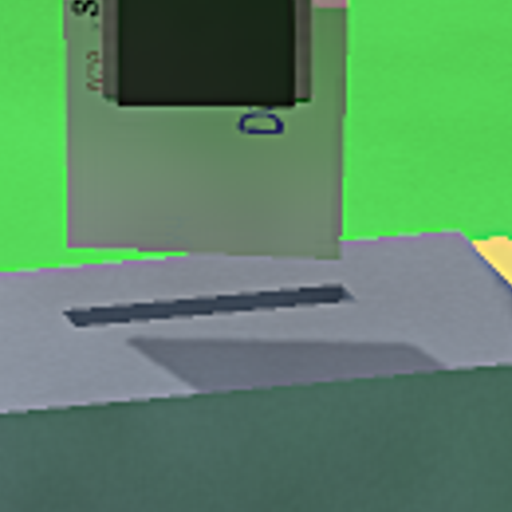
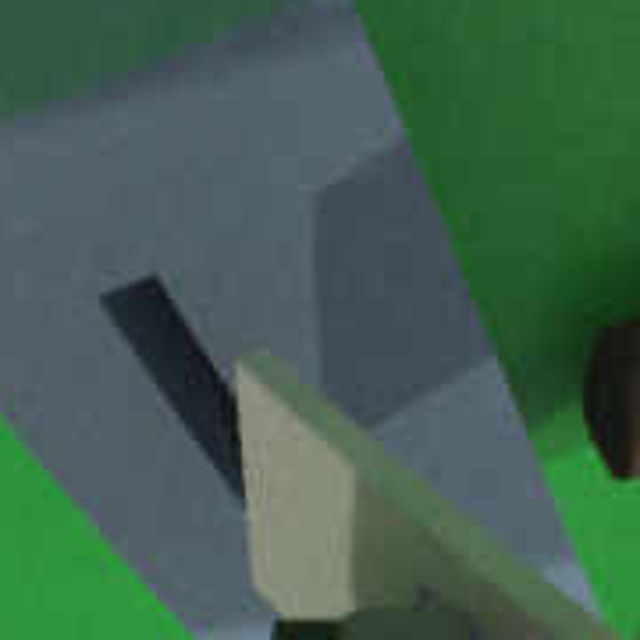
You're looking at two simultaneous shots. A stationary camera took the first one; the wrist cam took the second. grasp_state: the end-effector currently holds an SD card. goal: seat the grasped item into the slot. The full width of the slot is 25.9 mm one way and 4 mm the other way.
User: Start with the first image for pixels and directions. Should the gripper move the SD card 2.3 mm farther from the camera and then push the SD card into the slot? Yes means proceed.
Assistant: No. Swing the SD card's back end 27° farther from the camera, pivoting on its leading end. Twist it 19° counterclockwise, as seen from its back end. Then make that move, and push it straight in.
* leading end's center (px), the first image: (203, 246)
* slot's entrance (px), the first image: (209, 305)
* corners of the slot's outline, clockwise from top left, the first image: (62, 310), (341, 284), (355, 300), (74, 327)
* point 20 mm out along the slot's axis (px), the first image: (208, 93)
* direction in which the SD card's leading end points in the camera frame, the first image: [0.08, 0.76, 0.65]
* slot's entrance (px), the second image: (204, 404)
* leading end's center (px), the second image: (256, 476)
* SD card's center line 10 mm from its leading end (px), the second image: (359, 571)
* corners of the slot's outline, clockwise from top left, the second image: (96, 296), (156, 274), (295, 491), (245, 509)
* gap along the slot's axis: 6.5 mm
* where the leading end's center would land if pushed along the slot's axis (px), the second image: (238, 403)
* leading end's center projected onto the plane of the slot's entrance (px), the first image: (204, 315)
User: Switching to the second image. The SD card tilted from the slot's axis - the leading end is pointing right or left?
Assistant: left
